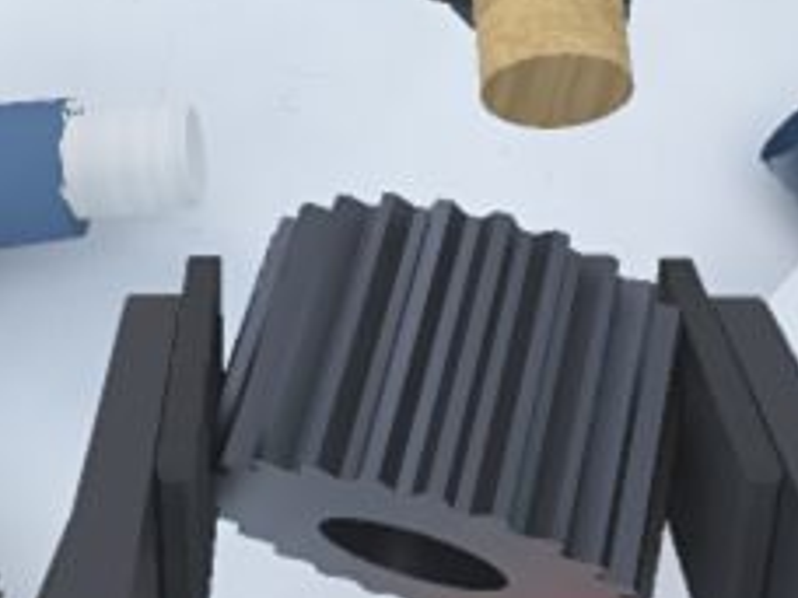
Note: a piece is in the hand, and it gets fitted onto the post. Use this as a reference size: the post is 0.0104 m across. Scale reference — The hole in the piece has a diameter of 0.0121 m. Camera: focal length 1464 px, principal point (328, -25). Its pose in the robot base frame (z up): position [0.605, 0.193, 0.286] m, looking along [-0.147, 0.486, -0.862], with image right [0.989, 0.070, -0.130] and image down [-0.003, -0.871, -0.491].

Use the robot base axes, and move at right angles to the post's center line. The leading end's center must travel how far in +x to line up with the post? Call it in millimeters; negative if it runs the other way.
6.4
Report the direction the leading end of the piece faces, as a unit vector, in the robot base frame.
[0.20, 0.97, -0.11]
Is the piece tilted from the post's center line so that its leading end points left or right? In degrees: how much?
16 deg right
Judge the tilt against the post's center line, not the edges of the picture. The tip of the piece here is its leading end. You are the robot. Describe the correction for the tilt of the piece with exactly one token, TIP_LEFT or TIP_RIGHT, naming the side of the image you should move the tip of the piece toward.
TIP_LEFT
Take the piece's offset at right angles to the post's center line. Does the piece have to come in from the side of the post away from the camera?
Yes
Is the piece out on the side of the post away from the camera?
Yes
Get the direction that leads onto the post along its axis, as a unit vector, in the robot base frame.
[-0.08, 0.99, -0.08]
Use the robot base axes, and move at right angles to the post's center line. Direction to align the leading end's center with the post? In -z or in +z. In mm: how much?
6.7 mm +z
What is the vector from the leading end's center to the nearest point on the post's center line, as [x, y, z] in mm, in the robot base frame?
[6.4, 1.0, 6.7]
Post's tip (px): (556, 92)
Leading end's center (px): (475, 300)
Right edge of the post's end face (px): (634, 87)
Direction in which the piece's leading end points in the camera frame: [0.28, -0.80, 0.53]
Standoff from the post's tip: 11.9 mm
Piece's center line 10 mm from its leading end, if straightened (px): (484, 450)
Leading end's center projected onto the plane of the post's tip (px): (466, 144)
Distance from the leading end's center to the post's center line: 9.3 mm
